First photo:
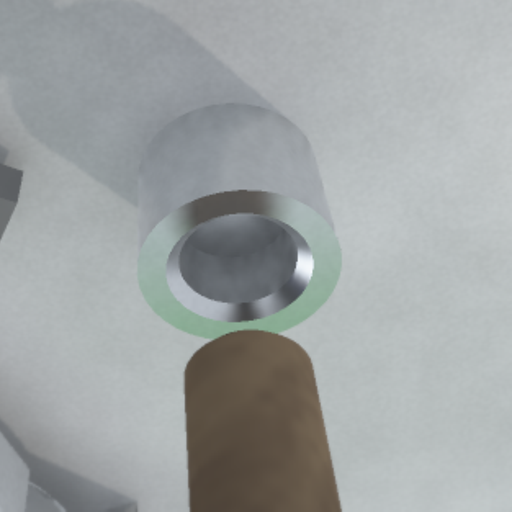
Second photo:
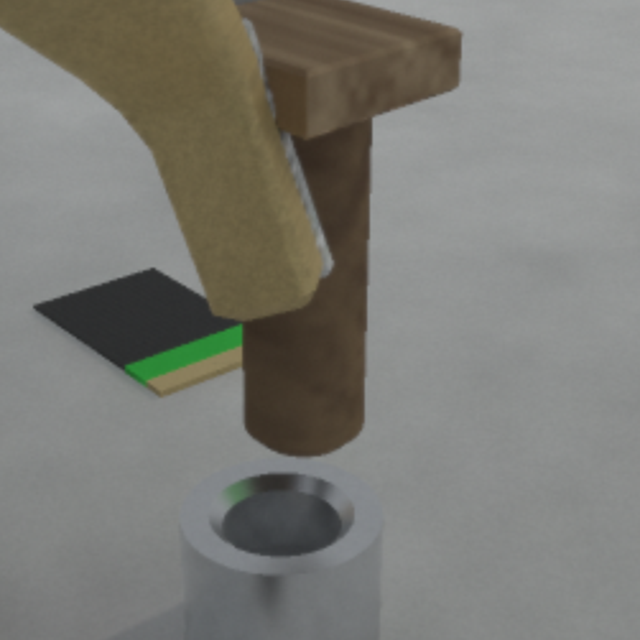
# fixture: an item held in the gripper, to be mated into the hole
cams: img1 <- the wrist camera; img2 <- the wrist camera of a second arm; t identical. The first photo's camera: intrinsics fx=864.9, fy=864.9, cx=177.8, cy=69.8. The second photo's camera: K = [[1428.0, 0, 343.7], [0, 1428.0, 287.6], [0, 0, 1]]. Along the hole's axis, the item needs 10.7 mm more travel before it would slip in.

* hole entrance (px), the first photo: (239, 270)
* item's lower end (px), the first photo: (246, 363)
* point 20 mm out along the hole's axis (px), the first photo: (259, 426)
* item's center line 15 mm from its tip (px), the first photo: (263, 502)
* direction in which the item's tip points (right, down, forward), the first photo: [-0.03, -0.52, 0.85]
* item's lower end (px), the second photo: (303, 432)
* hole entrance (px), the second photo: (281, 512)
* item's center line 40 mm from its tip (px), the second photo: (306, 78)
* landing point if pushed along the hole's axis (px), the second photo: (303, 514)
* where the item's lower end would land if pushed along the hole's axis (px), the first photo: (237, 286)
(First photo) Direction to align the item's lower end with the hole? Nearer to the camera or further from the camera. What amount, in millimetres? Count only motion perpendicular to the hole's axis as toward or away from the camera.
nearer, 2 mm
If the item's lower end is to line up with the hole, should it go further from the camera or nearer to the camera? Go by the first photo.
nearer
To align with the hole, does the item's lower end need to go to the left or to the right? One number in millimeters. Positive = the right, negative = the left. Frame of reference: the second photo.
-2
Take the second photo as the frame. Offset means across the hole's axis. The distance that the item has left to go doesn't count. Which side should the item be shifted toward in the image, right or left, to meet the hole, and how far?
Left, 2 mm
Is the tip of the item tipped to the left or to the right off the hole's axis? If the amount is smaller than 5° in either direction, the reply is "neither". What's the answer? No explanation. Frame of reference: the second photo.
neither
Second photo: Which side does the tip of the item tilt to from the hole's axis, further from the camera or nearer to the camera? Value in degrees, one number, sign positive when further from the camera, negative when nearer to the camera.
0
